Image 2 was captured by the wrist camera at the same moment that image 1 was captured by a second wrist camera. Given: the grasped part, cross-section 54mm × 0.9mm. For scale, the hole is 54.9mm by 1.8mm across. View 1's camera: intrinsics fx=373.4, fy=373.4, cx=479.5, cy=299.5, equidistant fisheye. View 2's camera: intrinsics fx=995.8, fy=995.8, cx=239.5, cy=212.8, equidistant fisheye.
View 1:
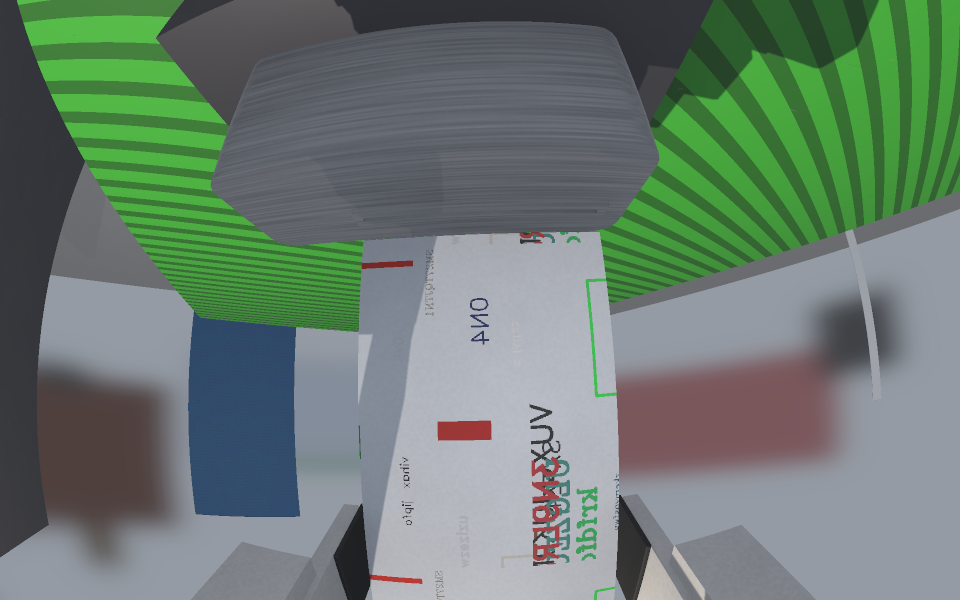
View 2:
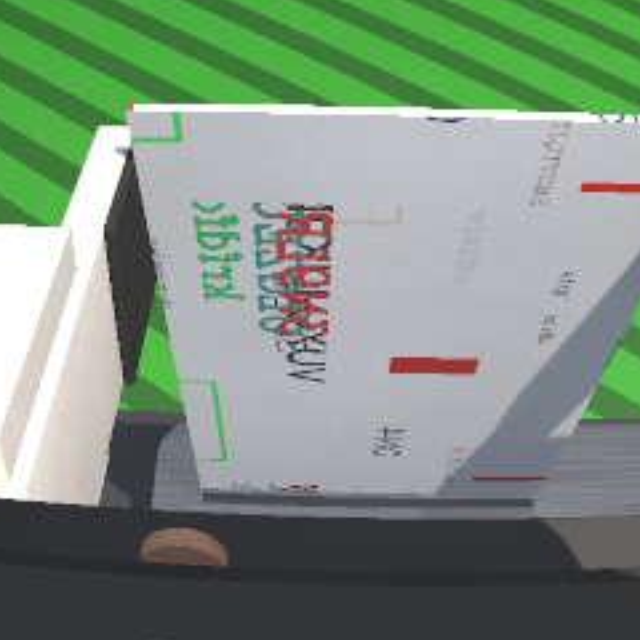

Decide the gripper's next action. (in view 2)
It's lined up and straight, so push it straight in.
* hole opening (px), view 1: (480, 213)
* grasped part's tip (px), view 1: (481, 234)
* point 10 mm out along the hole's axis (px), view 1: (481, 253)
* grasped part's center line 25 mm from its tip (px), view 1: (485, 346)
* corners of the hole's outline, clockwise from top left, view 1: (365, 218), (595, 209), (593, 213), (367, 221)
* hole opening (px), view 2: (369, 502)
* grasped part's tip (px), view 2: (371, 491)
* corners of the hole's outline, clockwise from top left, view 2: (206, 492), (530, 498), (530, 507), (205, 502)
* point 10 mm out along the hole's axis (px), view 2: (374, 479)
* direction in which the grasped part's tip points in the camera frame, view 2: [0.05, 0.62, 0.79]
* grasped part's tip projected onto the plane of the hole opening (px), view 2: (369, 503)
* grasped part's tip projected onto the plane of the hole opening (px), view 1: (480, 212)
